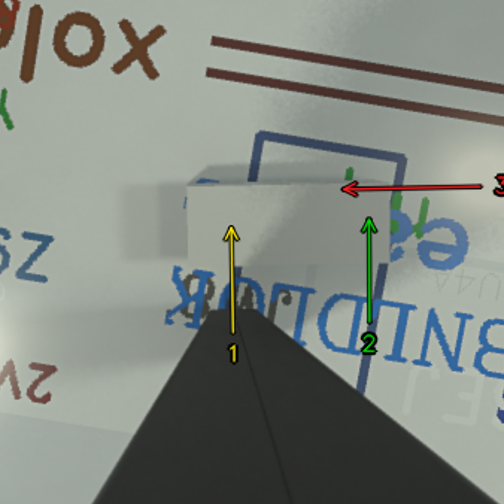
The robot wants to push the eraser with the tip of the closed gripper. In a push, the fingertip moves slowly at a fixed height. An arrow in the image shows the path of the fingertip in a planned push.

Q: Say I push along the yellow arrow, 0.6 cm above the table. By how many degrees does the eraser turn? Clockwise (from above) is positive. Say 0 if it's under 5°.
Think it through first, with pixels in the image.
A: The push goes from (233, 332) to (231, 227).
In the image, it goes mostly up.
The center of mass is at (284, 221).
The push's line passes left of the center of mass.
Pushing up, left of the center of mass, turns it clockwise.
Answer: 28
